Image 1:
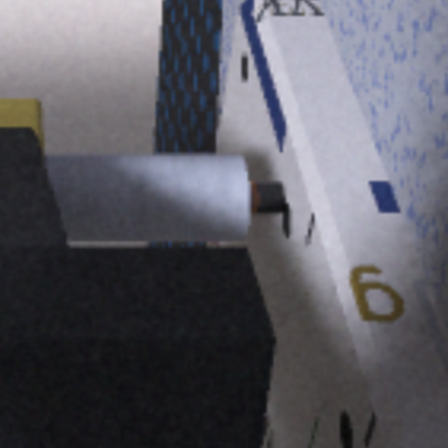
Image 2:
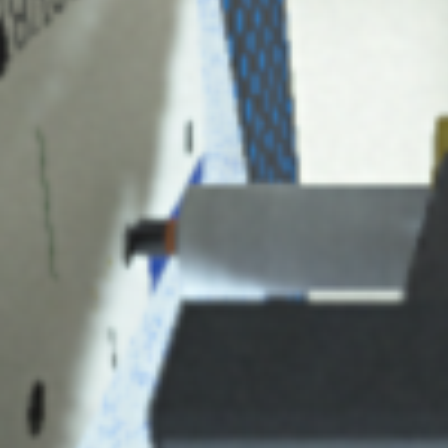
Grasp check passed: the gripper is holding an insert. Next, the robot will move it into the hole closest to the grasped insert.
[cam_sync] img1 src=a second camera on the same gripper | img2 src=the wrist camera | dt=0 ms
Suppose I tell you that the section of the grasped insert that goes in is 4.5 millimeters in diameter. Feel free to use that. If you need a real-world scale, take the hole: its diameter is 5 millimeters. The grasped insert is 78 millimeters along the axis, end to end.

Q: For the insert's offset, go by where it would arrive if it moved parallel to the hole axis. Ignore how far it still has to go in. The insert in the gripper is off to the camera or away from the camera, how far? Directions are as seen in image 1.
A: Away from the camera, 1.9 mm.
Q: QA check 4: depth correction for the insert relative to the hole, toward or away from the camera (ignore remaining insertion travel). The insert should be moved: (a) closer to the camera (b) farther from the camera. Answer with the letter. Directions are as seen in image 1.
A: a
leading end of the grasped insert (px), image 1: [281, 197]
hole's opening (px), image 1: [286, 219]
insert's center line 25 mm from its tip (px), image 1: [102, 197]
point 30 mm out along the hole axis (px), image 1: [68, 219]
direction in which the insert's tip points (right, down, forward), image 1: [1.00, 0.00, -0.01]
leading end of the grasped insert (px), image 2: [137, 238]
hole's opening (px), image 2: [128, 245]
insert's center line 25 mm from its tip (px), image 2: [359, 238]
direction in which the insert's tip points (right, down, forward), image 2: [-1.00, 0.00, 0.01]
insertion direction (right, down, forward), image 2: [-1.00, 0.00, 0.01]
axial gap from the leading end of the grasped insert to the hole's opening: 0.2 mm
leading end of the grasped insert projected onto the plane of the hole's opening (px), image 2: [136, 238]
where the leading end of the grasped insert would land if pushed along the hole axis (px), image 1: [282, 197]
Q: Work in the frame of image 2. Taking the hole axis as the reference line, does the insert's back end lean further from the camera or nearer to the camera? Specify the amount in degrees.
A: 0°
